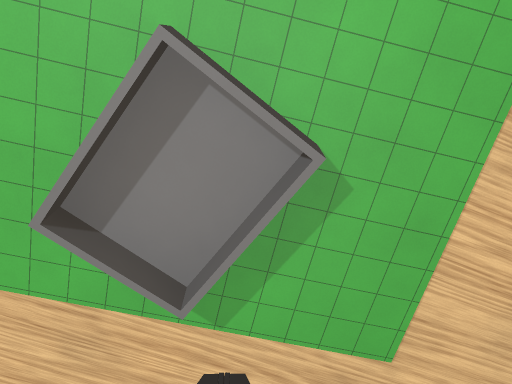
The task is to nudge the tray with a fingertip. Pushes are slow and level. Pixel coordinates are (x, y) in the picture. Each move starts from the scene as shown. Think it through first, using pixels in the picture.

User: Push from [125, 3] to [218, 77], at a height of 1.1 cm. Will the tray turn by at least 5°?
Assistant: Center of mass: [178, 181]
Looking along the push, its line passes 5.1 cm left of the center of mass.
Pushing on the left turns it clockwise.
Answer: Yes

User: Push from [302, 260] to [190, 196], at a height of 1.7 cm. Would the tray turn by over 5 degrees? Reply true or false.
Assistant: Center of mass: [178, 181]
The line of the push goes through the center of mass.
That leaves almost no lever to turn it.
Answer: false

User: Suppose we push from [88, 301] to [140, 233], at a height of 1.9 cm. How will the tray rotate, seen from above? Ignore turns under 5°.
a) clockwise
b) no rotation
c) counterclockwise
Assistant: Center of mass: [178, 181]
The line of the push goes through the center of mass.
That leaves almost no lever to turn it.
Answer: b
